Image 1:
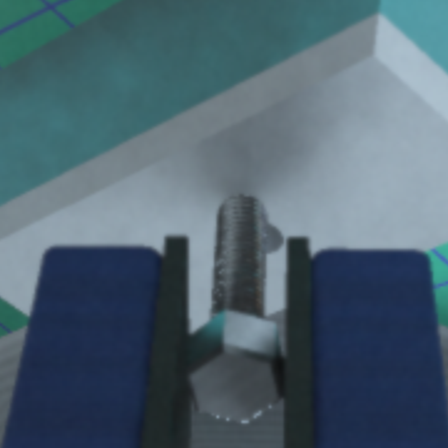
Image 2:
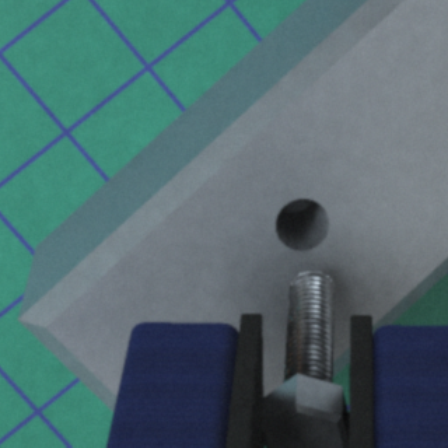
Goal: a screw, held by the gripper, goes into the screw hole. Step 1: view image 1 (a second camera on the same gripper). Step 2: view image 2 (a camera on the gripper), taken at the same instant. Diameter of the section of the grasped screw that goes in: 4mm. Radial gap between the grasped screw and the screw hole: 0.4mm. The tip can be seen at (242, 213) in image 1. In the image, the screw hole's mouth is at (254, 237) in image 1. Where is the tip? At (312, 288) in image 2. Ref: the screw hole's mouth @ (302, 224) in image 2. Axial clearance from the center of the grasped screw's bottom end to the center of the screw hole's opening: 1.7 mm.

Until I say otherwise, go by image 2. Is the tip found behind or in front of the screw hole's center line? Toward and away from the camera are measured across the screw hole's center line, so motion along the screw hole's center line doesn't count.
Behind

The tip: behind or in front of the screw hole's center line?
Behind

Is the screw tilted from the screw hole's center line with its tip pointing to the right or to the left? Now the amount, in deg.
11 deg right

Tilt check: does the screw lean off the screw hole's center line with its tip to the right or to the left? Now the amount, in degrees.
11 deg right

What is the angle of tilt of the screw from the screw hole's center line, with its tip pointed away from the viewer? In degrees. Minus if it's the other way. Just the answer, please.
-14

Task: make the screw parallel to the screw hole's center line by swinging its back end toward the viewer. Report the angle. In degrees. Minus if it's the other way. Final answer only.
+14
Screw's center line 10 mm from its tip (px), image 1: (238, 299)
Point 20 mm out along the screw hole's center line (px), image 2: (328, 311)
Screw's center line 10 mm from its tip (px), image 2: (308, 365)
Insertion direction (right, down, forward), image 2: [-0.13, -0.13, 0.98]
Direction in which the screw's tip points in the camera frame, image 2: [0.00, -0.40, 0.92]
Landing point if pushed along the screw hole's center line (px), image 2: (310, 281)
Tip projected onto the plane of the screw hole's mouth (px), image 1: (245, 196)

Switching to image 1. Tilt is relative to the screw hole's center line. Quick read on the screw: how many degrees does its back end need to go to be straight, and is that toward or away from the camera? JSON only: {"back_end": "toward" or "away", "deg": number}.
{"back_end": "away", "deg": 17}

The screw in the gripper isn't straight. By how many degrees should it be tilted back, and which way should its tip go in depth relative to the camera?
17°, tip toward the camera

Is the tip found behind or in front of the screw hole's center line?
In front

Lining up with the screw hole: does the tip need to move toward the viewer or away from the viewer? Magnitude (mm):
5 mm away
